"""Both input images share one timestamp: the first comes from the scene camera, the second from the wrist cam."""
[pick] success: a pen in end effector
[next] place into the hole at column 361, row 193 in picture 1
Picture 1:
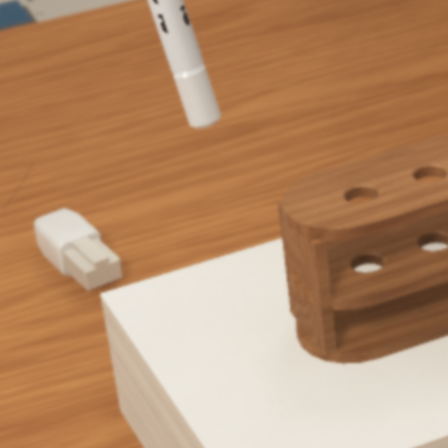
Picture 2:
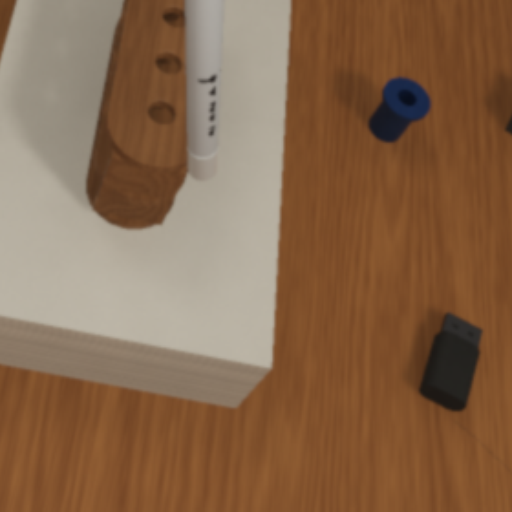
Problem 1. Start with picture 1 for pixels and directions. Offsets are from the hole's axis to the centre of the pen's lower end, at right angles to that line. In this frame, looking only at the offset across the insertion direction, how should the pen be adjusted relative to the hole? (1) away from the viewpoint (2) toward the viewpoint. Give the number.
1

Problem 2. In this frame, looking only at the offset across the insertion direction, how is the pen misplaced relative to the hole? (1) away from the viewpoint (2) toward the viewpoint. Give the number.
2

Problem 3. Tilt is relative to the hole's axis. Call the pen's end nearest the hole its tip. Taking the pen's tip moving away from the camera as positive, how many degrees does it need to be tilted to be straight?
10.8°

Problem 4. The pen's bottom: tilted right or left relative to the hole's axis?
Right
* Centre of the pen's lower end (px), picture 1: (206, 123)
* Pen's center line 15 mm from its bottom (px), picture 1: (186, 61)
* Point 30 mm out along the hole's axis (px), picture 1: (351, 83)
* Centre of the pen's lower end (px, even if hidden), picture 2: (202, 169)
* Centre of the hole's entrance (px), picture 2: (161, 111)
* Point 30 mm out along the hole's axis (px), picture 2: (186, 50)
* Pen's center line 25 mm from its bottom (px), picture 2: (203, 119)
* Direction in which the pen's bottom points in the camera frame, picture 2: [0.00, 0.50, 0.87]
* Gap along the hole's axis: 33.9 mm
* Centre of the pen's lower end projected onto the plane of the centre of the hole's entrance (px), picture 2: (170, 232)
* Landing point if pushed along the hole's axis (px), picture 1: (223, 252)

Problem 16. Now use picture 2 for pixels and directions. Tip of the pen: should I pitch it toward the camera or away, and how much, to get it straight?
Toward, 10.0°

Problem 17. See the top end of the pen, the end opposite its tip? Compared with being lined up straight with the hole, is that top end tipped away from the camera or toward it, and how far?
Toward the camera, 10.0 degrees.

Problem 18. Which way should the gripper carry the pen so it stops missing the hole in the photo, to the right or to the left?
It should carry it to the left.

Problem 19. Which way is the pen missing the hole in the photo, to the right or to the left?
It's missing it to the right.
